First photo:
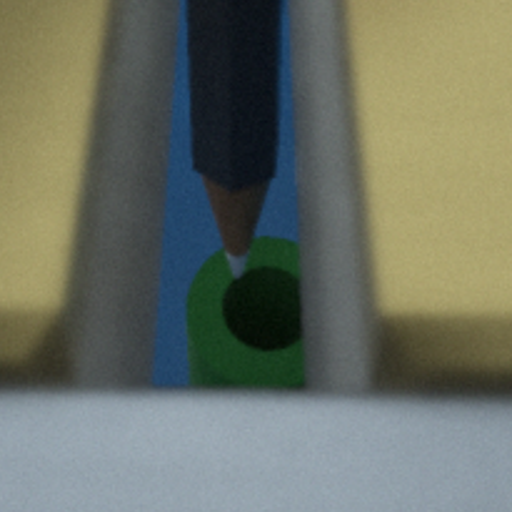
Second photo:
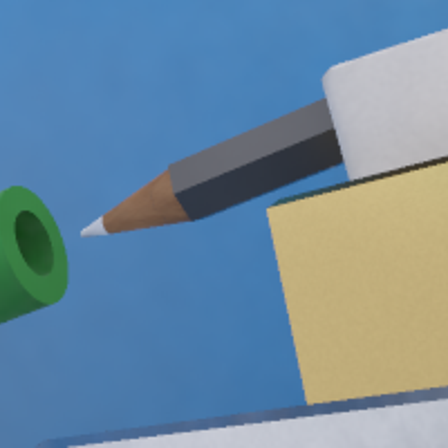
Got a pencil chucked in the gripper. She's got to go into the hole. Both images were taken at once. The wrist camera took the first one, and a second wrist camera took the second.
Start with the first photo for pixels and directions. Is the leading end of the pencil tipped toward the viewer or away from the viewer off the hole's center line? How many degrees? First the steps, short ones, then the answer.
If it were straight, the pencil would be seen about 36° from end-on
It's seen about 36° from end-on
Its tail end leans 36 - 36 = 0°
Answer: 0°
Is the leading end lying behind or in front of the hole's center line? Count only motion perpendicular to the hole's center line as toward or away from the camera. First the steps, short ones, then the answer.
The first photo: leading end at [237, 273], hole at [267, 307]
The second photo: leading end at [82, 234], hole at [34, 242]
Let g be the gap along the axis, d the offset away from the first photo's camera, and s the offset to the right in the first photo
s ≈ -2.9 mm
In the first photo it looks 2.7 mm out along the axis: 0.56 g + 0.83 d + 0.02 s = 2.7
In the second photo it looks 6.1 mm out along the axis: 0.86 g + 0.25 d + 0.44 s = 6.1
Solving: g = 9.5 mm, d = -3.1 mm
Answer: in front
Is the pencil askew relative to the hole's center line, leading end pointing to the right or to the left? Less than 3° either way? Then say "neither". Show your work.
Leading end at [237, 273]
30 mm back along its center line: [235, 20]
If it were straight, that would be at [235, 20]
The difference has a component of 0.0 px to the left
At about 12.98 px/mm, that's 0.0 / 12.98 = 0.0 mm
Its tail end leans asin(0.0 / 30) = 0° that way
Answer: neither
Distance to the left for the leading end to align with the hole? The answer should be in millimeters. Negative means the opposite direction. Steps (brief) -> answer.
Leading end at [237, 273], hole at [267, 307]
Gap along the axis ≈ 9.5 mm
Pushed straight in, it lands at [237, 337]
Its miss has a component of 29.6 px to the left
Scale that way ≈ 10.25 px/mm
Offset = 29.6 / 10.25 = 2.9 mm
Answer: -2.9
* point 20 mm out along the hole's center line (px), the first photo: [269, 165]
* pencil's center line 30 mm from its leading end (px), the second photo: [294, 147]
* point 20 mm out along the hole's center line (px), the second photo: [157, 191]
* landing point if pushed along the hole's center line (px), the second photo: [24, 258]
